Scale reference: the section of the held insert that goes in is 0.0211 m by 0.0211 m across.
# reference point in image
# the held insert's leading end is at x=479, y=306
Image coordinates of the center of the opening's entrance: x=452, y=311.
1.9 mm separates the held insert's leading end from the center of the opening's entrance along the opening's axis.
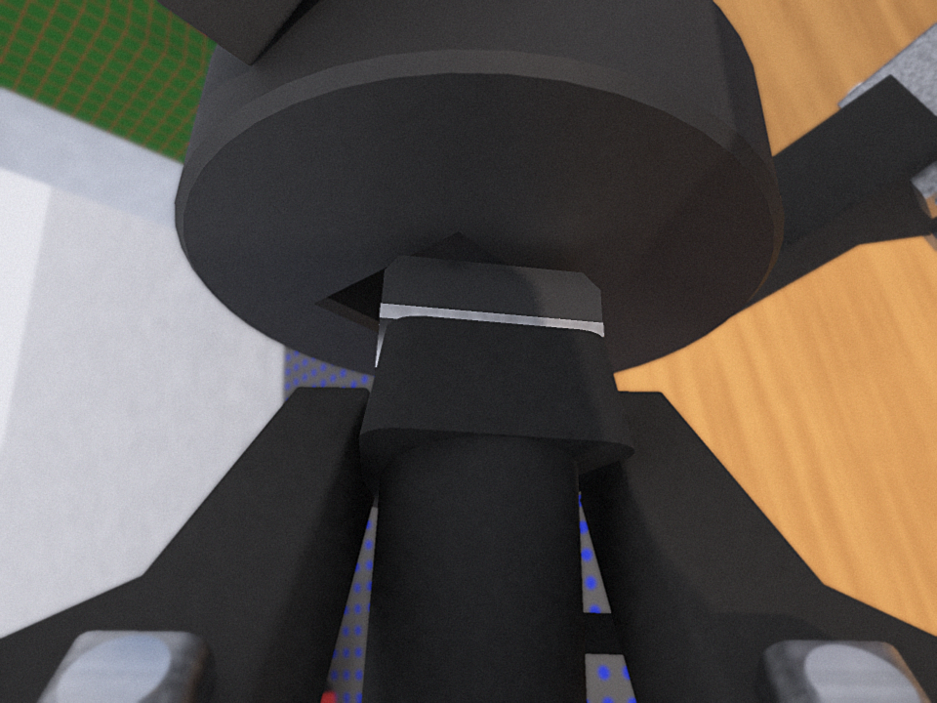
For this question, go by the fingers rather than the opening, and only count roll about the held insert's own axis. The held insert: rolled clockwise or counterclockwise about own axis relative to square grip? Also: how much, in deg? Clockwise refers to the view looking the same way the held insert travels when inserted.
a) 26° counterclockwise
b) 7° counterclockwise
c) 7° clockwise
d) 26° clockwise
c
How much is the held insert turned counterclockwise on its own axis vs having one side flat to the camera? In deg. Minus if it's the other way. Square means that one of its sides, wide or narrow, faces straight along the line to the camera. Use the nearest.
-8
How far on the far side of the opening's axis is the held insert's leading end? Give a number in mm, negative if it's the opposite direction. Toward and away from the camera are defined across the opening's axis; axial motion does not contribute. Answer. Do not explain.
-4.9
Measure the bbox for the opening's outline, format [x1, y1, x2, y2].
[325, 239, 577, 360]
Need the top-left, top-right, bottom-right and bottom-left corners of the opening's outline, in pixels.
x=325, y=304, x=457, y=239, x=577, y=317, x=448, y=360
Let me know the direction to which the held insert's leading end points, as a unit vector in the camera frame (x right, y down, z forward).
[0.03, -0.92, 0.40]
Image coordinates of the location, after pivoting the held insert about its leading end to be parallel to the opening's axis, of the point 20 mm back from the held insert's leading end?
x=474, y=482
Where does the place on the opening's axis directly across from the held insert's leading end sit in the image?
x=451, y=325
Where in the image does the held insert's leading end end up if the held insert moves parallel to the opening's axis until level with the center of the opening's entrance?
x=479, y=292
